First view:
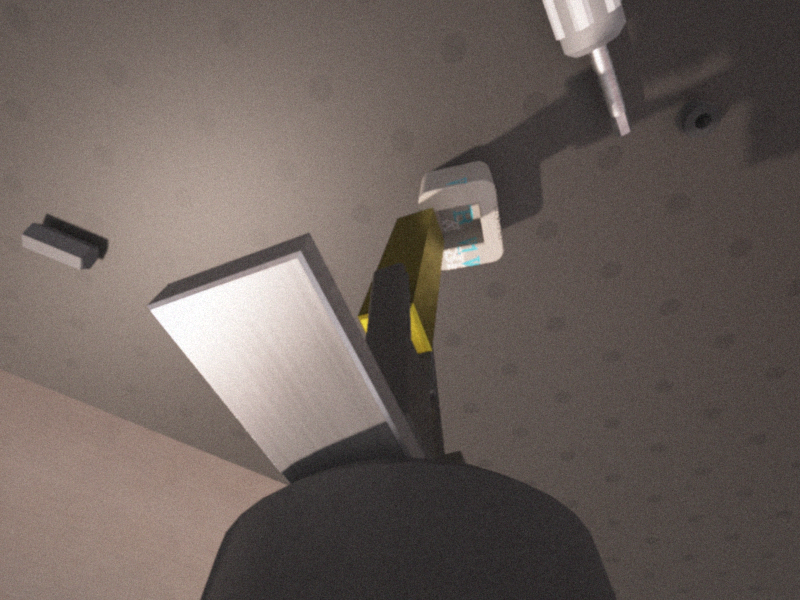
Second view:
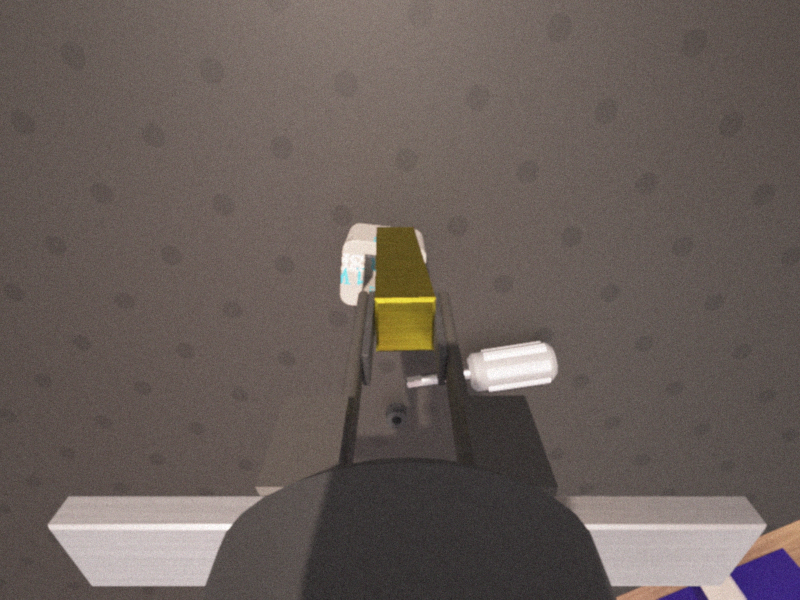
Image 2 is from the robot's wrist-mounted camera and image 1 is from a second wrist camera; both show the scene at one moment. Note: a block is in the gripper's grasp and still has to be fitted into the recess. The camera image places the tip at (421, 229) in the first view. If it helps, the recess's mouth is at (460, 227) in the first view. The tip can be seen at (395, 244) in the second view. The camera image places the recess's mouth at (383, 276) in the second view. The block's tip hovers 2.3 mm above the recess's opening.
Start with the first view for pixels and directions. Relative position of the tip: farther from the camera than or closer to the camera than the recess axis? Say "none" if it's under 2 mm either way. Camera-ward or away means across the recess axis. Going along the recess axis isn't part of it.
none

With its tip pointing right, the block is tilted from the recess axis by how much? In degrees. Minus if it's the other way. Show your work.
Tip at (421, 229)
30 mm back along its center line: (414, 254)
If it were straight, that would be at (417, 257)
The difference has a component of 2.8 px left
At about 2.33 px/mm, that's 2.8 / 2.33 = 1.2 mm
Its tail end leans asin(1.2 / 30) = 2° that way, so its tip points right
Final answer: 2

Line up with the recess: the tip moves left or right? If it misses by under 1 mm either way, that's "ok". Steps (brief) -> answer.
Tip at (421, 229), recess at (460, 227)
Gap along the axis ≈ 2.3 mm
Pushed straight in, it lands at (421, 227)
Its miss has a component of 38.7 px left
Scale that way ≈ 2.04 px/mm
Offset = 38.7 / 2.04 = 19.0 mm
Final answer: right

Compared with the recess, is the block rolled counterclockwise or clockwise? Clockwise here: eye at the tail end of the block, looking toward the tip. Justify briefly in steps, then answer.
Across its tip, its midline runs from (405, 233) to (437, 224)
Matched to the recess, that would run from (405, 232) to (437, 226)
So it's rolled about 6° counterclockwise
Final answer: counterclockwise

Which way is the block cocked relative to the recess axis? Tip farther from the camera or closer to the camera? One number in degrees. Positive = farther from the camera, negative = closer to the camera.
2

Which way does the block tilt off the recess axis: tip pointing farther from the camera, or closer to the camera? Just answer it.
farther
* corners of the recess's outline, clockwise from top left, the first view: (434, 212), (478, 203), (484, 243), (443, 250)
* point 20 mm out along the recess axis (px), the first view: (461, 245)
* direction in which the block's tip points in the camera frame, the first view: [0.13, -0.51, 0.85]
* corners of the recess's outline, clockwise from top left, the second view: (364, 254), (405, 259), (401, 296), (361, 292)
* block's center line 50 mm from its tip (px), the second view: (399, 280)
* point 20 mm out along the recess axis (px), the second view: (381, 291)
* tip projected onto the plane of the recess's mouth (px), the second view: (395, 243)

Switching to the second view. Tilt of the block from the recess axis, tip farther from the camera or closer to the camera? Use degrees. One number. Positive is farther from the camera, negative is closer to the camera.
2

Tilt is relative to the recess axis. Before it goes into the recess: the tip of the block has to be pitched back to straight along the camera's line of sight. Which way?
Toward the lens
